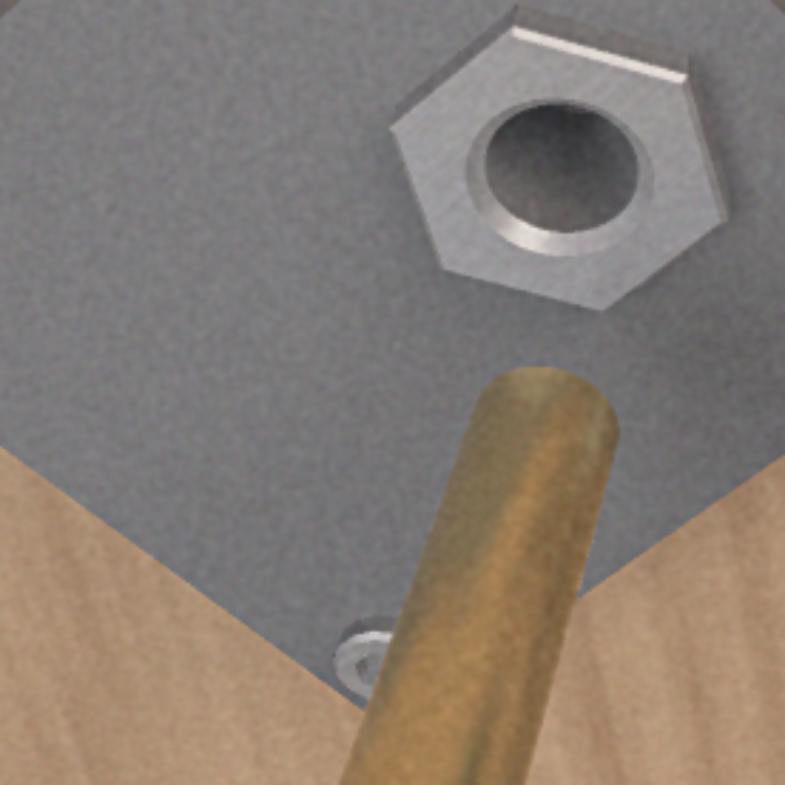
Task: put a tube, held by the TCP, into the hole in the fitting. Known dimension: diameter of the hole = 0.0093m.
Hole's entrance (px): [560, 178]
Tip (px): [546, 426]
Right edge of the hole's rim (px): [636, 192]
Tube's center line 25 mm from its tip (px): [444, 749]
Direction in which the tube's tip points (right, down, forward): [0.08, -0.50, 0.86]
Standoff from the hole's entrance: 14.0 mm
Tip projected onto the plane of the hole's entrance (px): [571, 280]

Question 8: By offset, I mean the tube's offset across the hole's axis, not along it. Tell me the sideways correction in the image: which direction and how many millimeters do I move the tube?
Left, 1.8 mm

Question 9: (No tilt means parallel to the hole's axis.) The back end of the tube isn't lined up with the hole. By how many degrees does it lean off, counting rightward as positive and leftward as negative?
-5°

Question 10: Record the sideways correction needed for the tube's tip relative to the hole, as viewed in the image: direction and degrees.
Left, 5°

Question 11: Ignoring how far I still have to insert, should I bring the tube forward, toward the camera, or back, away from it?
I should bring it forward.

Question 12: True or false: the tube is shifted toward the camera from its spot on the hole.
False
